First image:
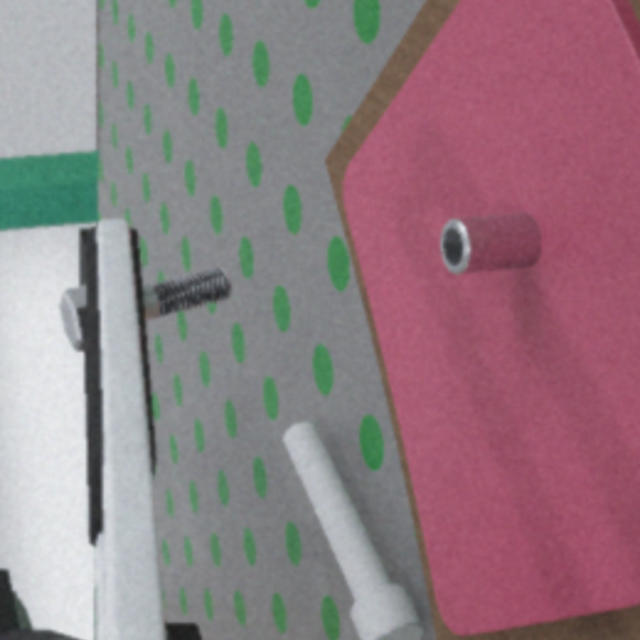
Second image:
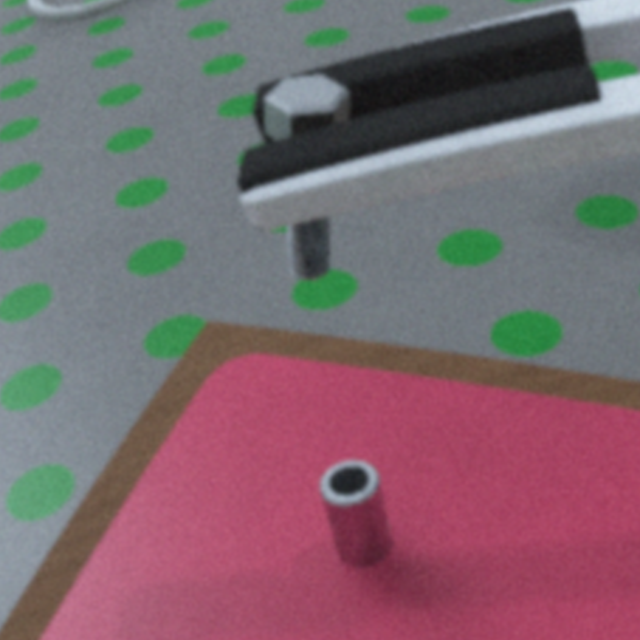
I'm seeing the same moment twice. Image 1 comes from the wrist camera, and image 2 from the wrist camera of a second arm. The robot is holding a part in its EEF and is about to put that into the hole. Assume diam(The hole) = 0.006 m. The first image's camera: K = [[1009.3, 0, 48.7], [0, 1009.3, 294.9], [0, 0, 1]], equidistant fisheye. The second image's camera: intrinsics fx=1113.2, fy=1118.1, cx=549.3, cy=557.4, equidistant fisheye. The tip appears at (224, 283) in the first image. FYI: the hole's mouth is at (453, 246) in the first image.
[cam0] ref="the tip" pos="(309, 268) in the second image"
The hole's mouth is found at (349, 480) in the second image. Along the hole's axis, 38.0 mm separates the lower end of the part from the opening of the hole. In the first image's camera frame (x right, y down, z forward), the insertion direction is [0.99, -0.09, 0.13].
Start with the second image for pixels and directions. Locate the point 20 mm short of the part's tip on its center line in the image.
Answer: (307, 121)
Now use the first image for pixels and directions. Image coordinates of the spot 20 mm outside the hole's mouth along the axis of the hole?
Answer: (338, 257)
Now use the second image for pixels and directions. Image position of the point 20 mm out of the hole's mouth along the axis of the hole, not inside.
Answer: (324, 374)
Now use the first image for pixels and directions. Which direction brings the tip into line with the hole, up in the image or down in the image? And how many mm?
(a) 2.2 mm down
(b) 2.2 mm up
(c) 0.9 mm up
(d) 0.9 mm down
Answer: b
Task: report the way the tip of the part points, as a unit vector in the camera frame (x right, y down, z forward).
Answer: [0.95, -0.23, 0.21]
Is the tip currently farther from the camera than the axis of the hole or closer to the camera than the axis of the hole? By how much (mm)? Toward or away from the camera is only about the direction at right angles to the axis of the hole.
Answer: farther, 0.4 mm
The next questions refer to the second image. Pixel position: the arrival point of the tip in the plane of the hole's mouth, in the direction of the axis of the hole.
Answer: (358, 488)
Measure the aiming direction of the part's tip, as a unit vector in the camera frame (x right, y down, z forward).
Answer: [-0.12, 0.62, 0.78]
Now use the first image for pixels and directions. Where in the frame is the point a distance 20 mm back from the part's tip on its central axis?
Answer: (93, 315)
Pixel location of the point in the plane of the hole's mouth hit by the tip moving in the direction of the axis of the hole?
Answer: (453, 261)
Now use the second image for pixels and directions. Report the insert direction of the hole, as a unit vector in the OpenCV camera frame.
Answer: [0.03, 0.63, 0.77]
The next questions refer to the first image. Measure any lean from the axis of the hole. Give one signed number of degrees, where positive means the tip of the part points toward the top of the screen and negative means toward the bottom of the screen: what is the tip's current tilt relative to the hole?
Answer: 7.7
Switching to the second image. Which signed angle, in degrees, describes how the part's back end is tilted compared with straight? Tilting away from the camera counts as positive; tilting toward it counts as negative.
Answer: -3.4°
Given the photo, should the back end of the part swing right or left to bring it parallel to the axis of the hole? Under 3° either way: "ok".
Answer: left
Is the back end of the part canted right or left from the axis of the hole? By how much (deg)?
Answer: right, 8.4°
